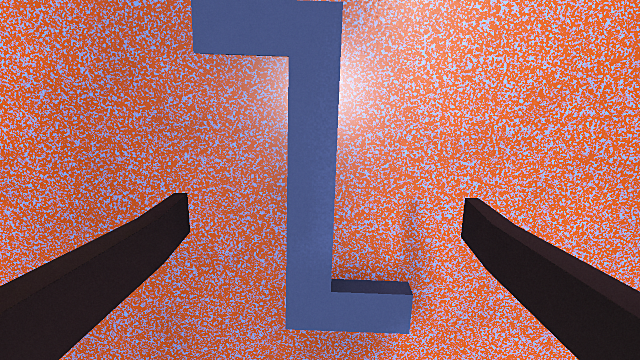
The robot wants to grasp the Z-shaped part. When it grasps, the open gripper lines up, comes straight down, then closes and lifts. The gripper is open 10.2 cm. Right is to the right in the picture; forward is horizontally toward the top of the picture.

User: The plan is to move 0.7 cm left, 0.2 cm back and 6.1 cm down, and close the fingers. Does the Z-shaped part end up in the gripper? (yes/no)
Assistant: yes

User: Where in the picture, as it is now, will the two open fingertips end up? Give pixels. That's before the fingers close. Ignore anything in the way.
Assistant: (213, 176) and (411, 179)

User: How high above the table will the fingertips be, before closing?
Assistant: 0.5 cm

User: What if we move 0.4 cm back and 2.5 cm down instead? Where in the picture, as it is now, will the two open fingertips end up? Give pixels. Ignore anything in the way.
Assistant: (208, 202) and (443, 206)

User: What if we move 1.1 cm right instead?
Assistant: (217, 213) and (492, 218)
